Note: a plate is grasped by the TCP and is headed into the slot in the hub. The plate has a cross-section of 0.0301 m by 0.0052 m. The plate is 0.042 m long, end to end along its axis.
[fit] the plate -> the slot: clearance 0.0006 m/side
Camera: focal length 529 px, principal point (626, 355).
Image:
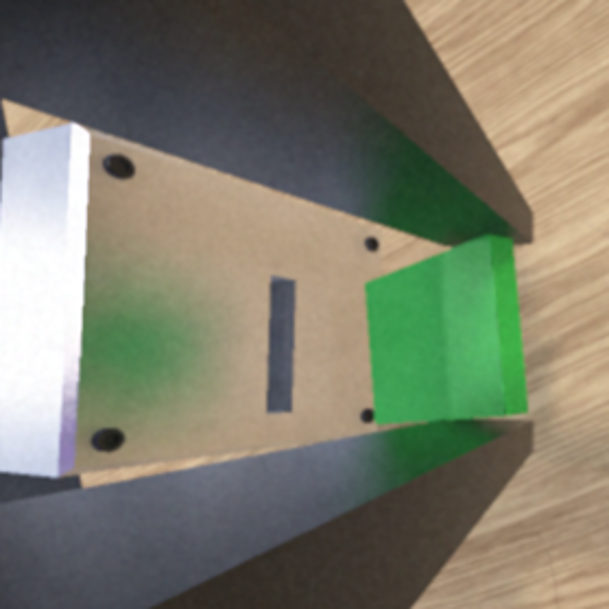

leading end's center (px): (381, 353)
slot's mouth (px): (281, 345)
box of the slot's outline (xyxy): [266, 274, 296, 414]
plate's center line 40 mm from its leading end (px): (501, 326)
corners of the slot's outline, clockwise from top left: (270, 274), (296, 279), (292, 412), (266, 414)
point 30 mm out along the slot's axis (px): (386, 343)
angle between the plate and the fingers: 62.7°
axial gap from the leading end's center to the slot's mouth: 28.0 mm
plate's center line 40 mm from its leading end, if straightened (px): (549, 351)
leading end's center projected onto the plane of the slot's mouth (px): (284, 354)
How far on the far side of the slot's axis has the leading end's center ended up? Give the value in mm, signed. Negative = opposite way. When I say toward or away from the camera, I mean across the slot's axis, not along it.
0.6
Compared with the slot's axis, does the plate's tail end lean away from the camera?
no
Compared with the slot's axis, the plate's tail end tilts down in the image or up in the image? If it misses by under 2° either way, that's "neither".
up
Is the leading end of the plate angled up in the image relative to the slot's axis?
no
